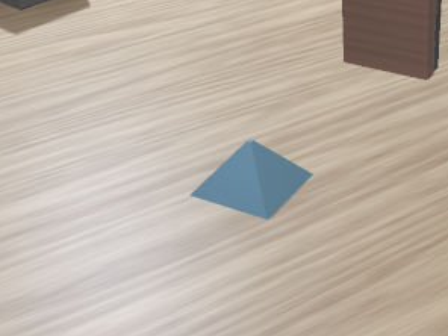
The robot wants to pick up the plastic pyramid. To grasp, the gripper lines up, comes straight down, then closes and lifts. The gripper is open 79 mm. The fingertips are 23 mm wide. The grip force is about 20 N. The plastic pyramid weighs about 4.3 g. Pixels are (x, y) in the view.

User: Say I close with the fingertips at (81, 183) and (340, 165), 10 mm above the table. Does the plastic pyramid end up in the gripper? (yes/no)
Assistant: no
